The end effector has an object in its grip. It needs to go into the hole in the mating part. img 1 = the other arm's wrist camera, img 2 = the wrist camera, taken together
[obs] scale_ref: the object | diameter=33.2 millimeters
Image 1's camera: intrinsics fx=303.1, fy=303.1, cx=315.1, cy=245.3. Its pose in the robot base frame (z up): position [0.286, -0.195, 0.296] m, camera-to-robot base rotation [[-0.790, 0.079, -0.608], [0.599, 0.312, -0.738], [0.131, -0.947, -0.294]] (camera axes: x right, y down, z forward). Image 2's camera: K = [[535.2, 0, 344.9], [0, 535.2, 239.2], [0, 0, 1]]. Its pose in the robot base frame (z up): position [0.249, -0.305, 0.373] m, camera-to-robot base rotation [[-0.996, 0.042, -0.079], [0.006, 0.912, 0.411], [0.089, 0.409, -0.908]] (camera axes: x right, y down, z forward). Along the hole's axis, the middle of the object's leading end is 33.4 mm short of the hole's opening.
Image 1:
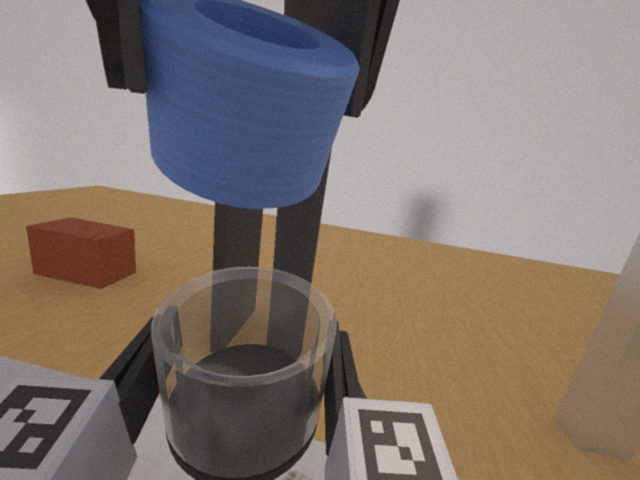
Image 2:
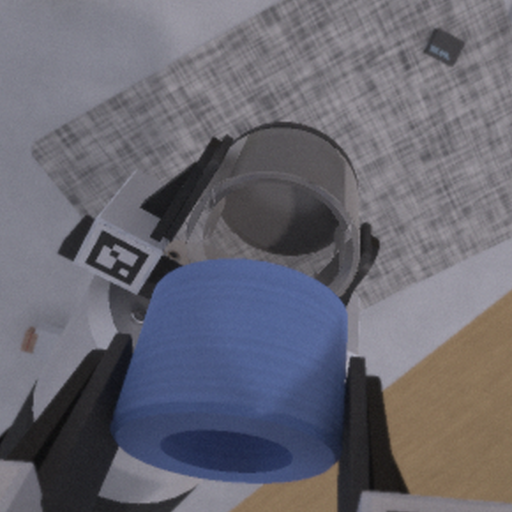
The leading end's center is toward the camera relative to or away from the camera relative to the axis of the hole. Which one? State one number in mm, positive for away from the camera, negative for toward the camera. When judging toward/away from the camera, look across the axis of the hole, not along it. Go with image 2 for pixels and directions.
-8
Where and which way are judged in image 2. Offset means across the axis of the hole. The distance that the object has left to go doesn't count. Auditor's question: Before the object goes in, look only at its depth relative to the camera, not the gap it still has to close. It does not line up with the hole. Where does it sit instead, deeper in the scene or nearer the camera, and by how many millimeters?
Nearer the camera, 8 mm
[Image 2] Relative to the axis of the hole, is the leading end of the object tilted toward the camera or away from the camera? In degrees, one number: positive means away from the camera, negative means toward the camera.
-20.1
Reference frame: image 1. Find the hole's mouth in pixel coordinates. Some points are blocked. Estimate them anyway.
[250, 310]
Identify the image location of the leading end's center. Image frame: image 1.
[242, 155]
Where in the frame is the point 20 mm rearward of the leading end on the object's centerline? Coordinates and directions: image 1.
[257, 45]
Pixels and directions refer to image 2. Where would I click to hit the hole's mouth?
[273, 252]
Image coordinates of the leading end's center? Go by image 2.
[251, 316]
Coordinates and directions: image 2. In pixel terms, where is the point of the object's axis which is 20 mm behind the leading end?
[230, 433]
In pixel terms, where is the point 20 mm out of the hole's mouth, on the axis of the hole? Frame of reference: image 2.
[261, 305]
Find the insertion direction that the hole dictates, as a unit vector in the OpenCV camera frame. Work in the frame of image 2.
[0.01, -0.51, 0.86]
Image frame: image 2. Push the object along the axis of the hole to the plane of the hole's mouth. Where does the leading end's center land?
[274, 222]
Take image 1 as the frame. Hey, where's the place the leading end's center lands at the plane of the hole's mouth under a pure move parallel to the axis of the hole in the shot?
[240, 291]
